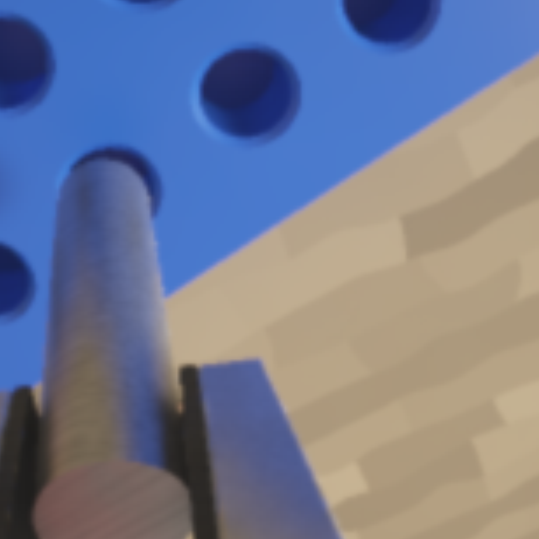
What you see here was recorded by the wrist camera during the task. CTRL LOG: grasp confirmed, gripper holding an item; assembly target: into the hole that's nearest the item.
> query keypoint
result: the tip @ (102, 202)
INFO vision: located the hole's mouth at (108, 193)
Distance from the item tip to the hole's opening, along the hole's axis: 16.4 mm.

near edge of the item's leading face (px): (105, 159)
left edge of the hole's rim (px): (63, 190)
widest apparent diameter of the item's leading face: 91 px
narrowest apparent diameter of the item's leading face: 82 px
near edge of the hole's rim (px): (112, 150)
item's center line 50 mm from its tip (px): (109, 405)
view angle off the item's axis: 24°
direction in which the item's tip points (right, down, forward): [-0.07, -0.56, 0.83]
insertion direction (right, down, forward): [-0.03, -0.53, 0.85]
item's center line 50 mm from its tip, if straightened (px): (87, 394)
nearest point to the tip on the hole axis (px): (106, 232)
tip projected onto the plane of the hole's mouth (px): (105, 166)
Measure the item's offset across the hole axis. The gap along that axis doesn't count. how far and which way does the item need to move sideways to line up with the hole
1 mm right
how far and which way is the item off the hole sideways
1 mm left
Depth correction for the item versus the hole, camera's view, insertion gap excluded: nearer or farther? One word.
farther
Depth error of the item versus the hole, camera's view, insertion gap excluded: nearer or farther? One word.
nearer
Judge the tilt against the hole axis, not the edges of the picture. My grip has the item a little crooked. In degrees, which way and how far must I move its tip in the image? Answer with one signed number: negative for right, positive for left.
-3°
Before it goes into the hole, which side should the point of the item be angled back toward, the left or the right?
It should be angled back toward the right.
